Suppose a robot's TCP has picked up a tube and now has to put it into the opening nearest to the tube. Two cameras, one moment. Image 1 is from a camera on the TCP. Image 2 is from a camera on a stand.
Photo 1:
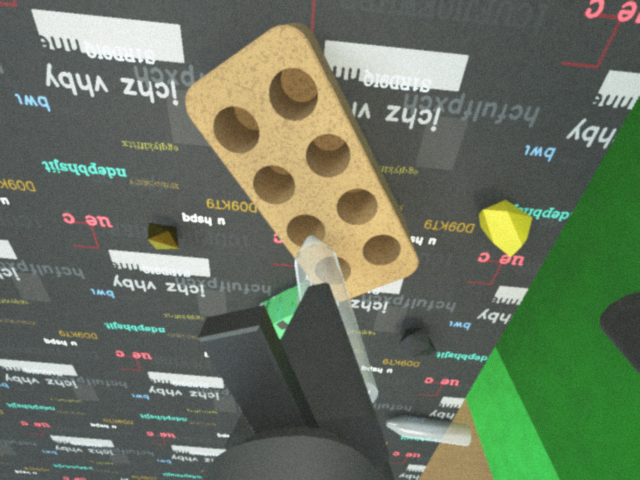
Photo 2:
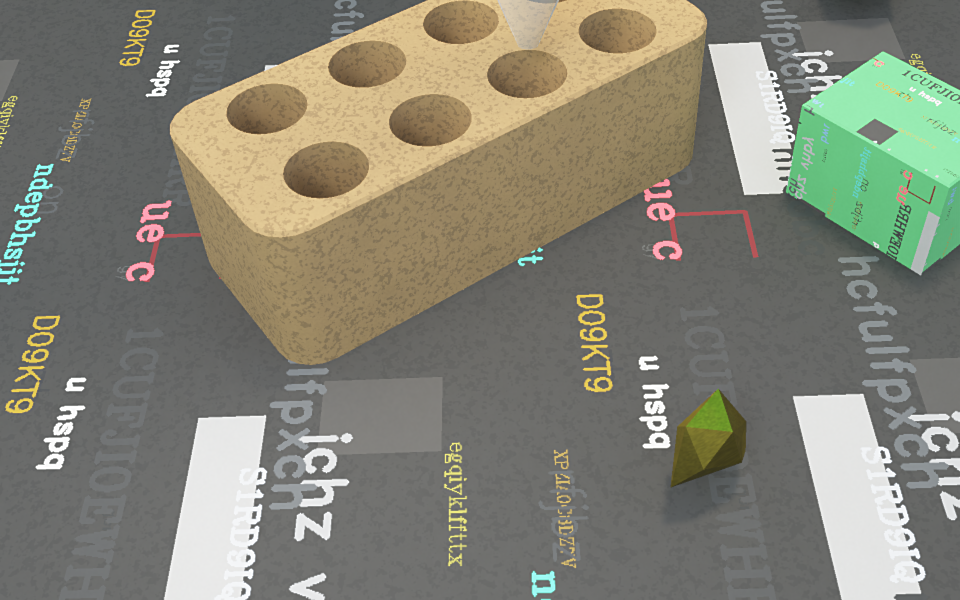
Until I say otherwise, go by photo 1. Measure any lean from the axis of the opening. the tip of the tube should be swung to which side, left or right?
right
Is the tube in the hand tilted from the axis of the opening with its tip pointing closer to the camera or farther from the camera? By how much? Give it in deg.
Closer, 1°
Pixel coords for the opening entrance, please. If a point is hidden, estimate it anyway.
(305,231)
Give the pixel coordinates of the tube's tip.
(311,239)
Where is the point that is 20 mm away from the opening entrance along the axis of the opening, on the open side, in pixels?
(303,250)
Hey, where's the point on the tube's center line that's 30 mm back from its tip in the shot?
(318,273)
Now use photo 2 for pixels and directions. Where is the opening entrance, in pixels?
(527,73)
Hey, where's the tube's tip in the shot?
(528,45)
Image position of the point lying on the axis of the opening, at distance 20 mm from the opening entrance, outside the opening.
(525,14)
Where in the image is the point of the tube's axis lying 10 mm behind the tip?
(528,12)
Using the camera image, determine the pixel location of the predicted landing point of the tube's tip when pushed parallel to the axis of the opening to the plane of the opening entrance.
(528,66)
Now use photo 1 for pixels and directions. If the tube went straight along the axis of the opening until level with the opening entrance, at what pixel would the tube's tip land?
(311,232)
